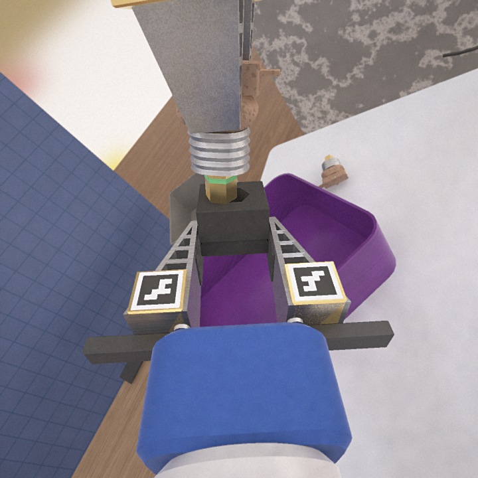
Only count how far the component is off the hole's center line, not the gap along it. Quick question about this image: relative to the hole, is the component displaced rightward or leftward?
It's displaced leftward.
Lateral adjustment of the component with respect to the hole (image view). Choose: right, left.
Right
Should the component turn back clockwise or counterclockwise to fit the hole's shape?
counterclockwise
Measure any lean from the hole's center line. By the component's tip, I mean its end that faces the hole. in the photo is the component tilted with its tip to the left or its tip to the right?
left
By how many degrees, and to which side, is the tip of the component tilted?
2° to the left
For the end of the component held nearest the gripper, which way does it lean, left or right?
right
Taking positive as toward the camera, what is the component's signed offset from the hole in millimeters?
+2.3 mm
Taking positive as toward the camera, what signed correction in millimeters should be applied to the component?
-2.3 mm
